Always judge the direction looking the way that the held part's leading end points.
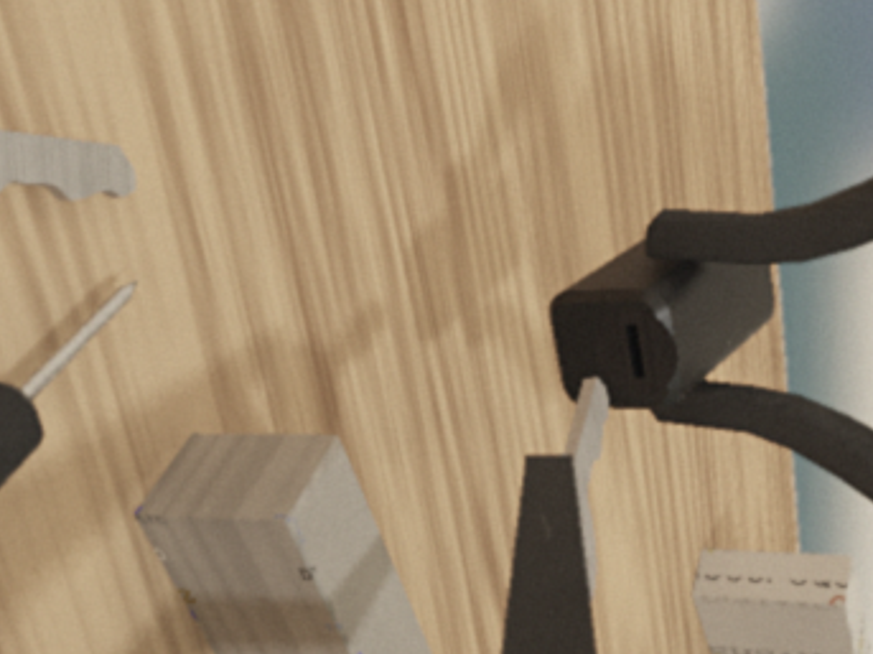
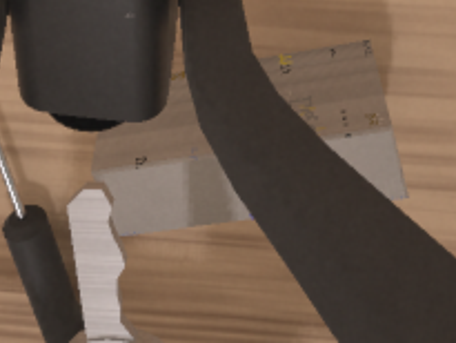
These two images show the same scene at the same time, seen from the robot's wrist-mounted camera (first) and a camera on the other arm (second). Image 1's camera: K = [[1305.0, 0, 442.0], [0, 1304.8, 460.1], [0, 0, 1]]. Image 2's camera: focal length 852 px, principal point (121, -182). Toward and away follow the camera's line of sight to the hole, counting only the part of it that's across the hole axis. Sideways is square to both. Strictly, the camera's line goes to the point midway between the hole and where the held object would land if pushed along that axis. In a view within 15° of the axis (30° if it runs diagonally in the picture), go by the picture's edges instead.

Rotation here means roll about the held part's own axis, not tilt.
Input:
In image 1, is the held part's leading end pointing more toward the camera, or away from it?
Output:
away

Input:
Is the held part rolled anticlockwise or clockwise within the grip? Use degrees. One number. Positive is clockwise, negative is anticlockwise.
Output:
-14

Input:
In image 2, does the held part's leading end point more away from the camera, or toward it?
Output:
toward
